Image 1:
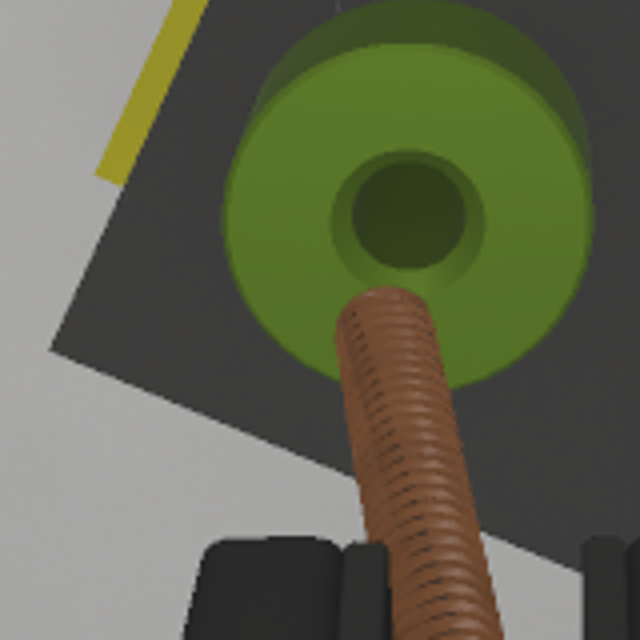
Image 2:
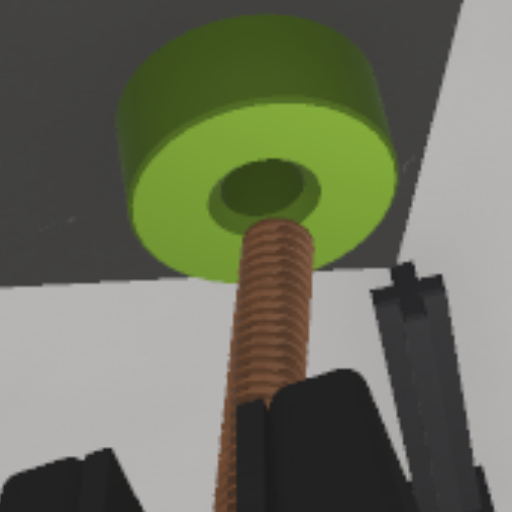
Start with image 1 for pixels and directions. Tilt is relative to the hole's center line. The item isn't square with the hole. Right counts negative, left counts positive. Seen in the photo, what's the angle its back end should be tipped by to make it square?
11.3°
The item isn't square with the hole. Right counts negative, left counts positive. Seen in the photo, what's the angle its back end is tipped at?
-11.3°
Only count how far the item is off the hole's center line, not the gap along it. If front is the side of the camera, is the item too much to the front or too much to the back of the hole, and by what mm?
Too much to the back, 3 mm.
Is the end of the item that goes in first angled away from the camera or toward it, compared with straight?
toward
